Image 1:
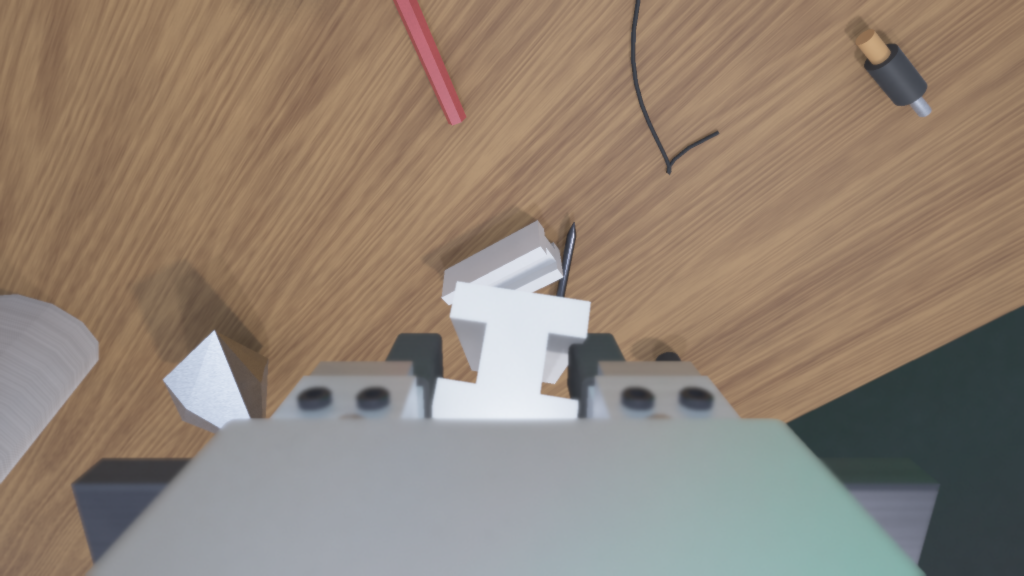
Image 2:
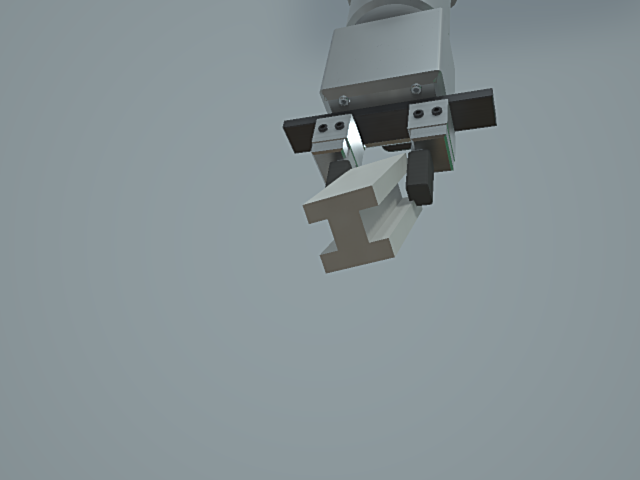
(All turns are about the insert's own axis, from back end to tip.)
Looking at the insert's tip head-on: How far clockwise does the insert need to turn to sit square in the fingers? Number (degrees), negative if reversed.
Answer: 9
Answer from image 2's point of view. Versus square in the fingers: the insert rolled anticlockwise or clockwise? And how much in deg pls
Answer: 9 degrees anticlockwise
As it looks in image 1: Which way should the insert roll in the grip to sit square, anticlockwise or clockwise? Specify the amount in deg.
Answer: 9 degrees anticlockwise
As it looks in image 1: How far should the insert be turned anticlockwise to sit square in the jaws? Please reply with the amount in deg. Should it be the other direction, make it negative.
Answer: 9
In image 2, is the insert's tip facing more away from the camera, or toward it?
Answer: toward
